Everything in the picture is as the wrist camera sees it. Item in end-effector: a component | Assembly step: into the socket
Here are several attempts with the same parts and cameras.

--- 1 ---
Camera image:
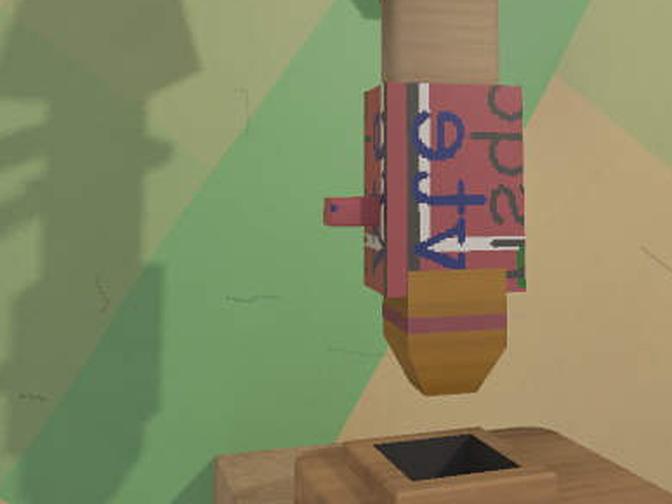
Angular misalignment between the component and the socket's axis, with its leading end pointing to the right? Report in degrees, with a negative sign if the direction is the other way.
0.7
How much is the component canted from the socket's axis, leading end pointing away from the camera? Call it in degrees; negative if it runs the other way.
0.3
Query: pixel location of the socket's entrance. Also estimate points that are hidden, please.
[444, 455]
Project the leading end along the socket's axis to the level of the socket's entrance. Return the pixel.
[442, 456]
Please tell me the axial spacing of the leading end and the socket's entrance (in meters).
0.0083 m

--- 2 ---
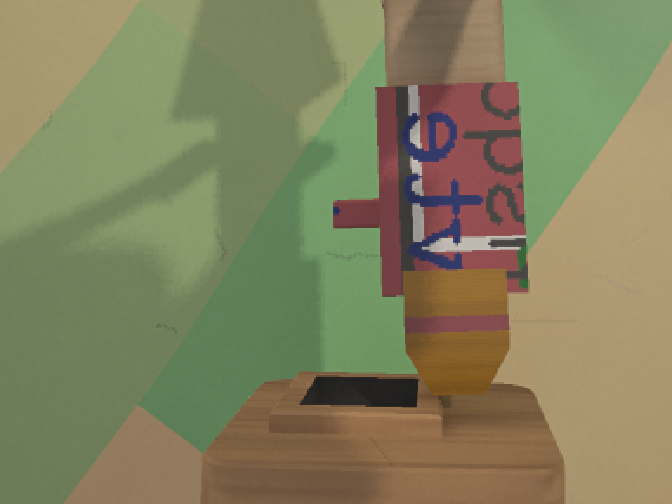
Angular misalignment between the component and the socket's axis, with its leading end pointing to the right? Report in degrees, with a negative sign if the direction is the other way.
2.8
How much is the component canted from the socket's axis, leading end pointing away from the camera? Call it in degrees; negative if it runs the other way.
-0.2
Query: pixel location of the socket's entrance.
[363, 390]
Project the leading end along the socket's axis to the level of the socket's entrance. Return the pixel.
[458, 398]
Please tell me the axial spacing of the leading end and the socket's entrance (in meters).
0.0013 m

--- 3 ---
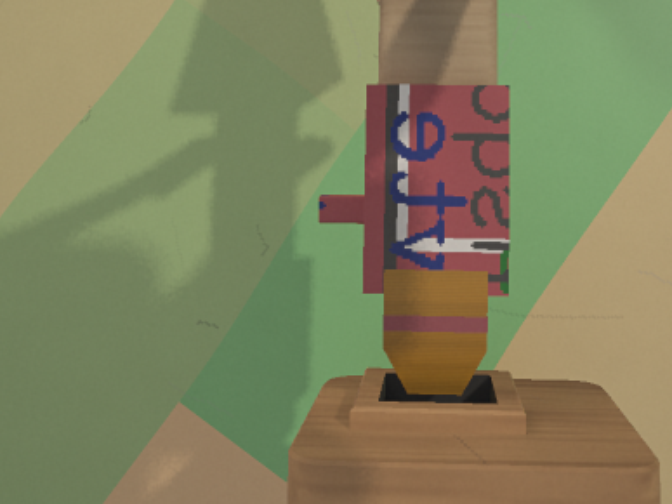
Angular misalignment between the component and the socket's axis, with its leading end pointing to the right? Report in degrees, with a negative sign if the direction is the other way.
0.0
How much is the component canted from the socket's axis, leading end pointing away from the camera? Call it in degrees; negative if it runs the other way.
0.0
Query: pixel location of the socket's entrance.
[437, 387]
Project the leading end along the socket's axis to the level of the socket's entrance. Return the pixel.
[434, 388]
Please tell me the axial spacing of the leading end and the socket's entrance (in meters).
0.0002 m

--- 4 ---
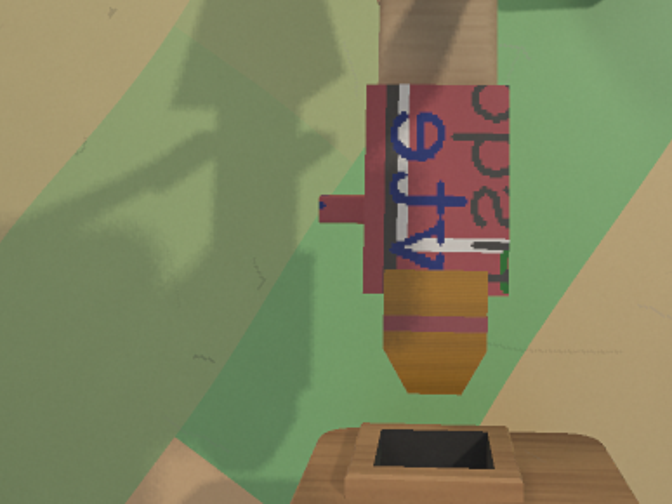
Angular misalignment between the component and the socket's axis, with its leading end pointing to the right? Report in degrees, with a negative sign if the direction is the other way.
0.0
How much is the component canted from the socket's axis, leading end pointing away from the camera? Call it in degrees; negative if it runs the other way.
0.0
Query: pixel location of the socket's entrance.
[434, 447]
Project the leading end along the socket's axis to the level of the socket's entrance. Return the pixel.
[434, 447]
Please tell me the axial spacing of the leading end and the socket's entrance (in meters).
0.0074 m
